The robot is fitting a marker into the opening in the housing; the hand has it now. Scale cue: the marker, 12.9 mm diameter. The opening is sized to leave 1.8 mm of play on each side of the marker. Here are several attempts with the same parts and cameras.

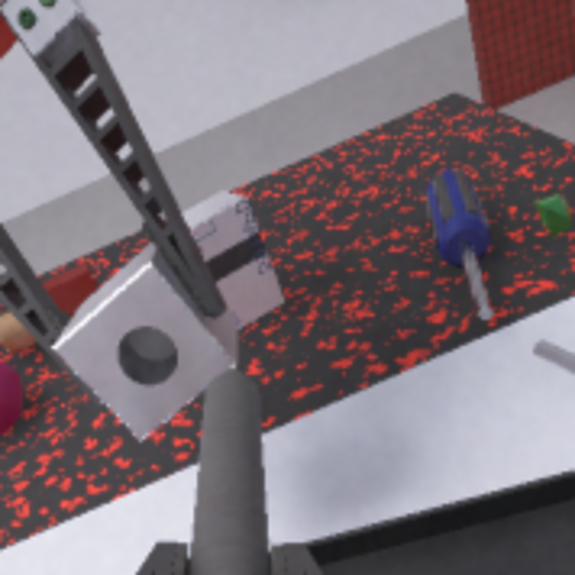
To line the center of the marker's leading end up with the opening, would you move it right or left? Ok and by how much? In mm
Left, 22.4 mm
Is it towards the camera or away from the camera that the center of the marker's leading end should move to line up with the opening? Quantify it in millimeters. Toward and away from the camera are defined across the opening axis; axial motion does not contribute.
Away, 4.8 mm
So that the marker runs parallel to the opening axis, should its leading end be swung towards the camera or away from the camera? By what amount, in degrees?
Away, 1°
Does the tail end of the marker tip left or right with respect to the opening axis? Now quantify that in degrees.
0°
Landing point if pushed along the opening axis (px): [232, 355]

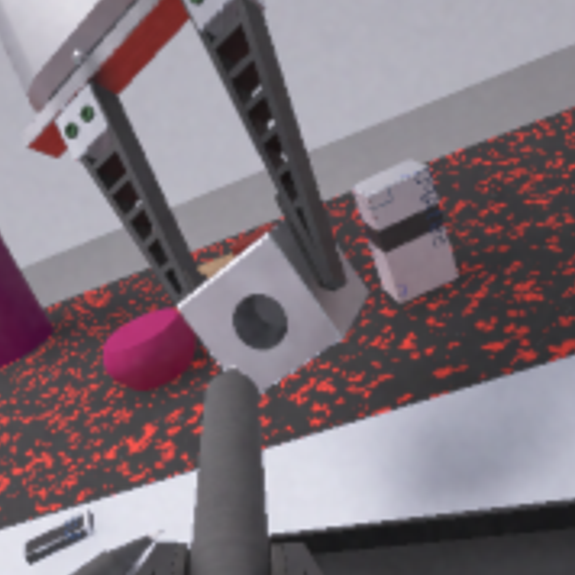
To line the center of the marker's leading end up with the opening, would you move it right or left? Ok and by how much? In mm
Left, 0.4 mm
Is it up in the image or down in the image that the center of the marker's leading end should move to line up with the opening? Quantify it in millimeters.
Up, 3.0 mm
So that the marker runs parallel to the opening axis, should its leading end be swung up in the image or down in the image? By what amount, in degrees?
Up, 2°
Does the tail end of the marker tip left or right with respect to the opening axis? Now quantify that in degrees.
Right, 17°
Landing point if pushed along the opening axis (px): [261, 333]

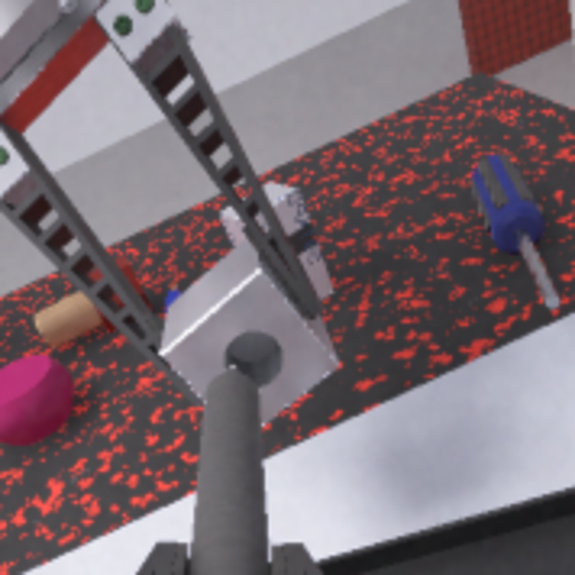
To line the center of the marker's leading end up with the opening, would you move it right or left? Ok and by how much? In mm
Right, 5.8 mm
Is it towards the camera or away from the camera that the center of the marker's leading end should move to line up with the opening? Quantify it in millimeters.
Away, 3.1 mm
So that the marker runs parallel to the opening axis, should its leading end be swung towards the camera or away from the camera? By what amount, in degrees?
Towards, 1°
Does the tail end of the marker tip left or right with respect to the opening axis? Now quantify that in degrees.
Left, 1°
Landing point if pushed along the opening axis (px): [231, 350]
